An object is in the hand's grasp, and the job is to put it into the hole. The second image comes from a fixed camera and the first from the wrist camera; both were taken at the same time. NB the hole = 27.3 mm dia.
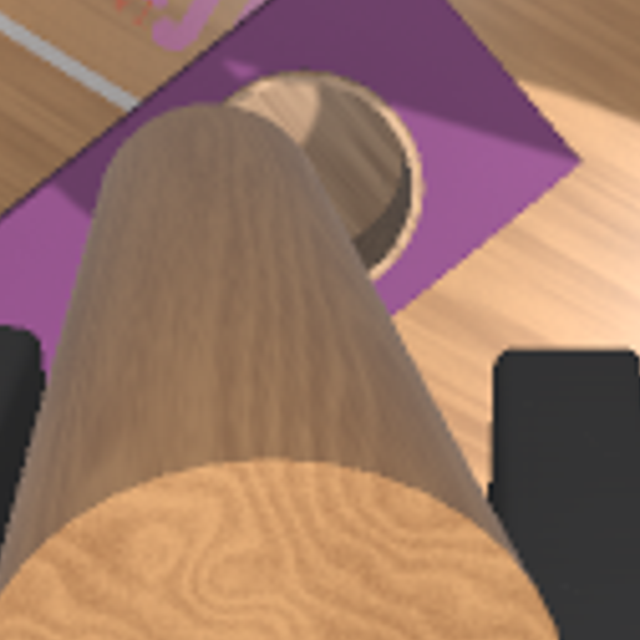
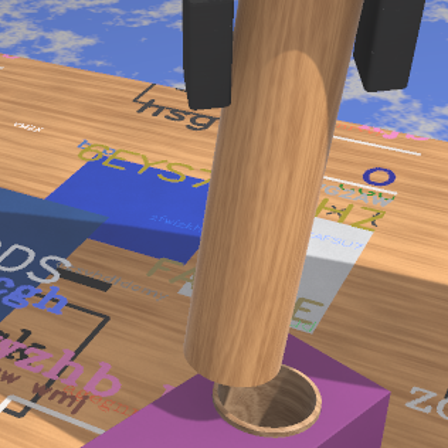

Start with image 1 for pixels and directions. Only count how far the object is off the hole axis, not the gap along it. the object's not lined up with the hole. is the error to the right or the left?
to the left
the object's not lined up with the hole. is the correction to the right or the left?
to the right
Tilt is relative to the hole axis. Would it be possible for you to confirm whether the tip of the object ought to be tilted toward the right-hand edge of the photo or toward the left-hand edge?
It ought to be tilted toward the right-hand edge.
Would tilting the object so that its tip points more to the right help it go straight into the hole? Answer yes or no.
yes
